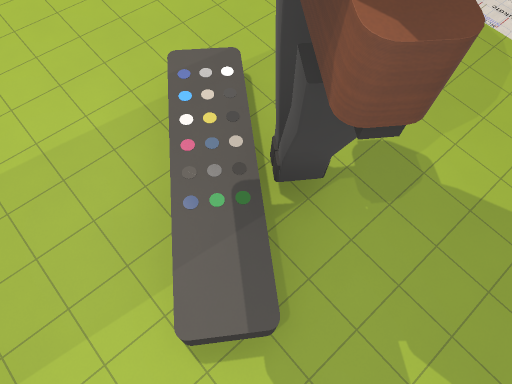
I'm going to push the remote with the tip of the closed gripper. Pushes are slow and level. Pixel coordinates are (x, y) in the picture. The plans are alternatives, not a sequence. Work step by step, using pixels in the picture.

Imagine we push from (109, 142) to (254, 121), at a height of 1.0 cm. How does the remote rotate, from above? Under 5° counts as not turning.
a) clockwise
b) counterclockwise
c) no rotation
Center of mass: (214, 172)
Looking along the push, its line passes 2.7 cm left of the center of mass.
Pushing on the left turns it clockwise.
Answer: a

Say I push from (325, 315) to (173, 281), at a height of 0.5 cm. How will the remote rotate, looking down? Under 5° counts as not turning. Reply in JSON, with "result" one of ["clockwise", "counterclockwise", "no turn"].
Center of mass: (214, 172)
Looking along the push, its line passes 5.7 cm left of the center of mass.
Pushing on the left turns it clockwise.
Answer: {"result": "clockwise"}
